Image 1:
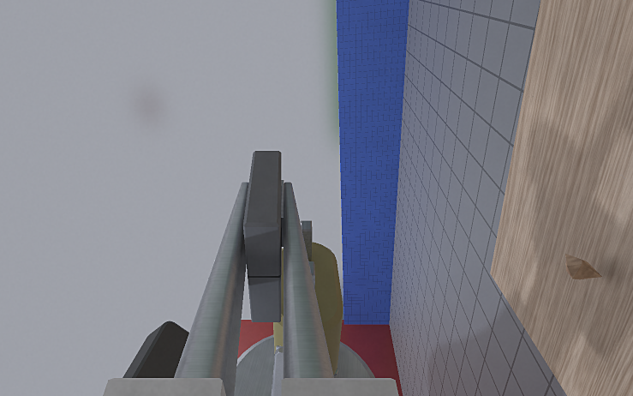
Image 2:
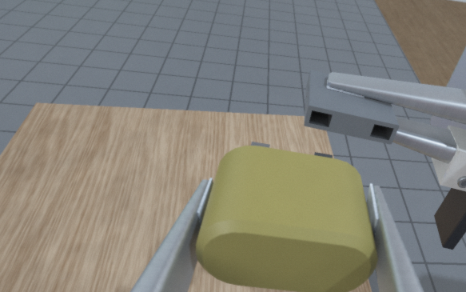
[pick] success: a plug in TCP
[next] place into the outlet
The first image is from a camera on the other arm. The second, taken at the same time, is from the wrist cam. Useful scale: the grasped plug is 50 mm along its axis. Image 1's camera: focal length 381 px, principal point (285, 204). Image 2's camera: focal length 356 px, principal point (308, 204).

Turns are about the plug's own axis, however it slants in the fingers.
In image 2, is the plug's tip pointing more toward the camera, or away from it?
away
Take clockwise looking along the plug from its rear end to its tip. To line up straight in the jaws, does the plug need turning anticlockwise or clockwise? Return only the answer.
anticlockwise
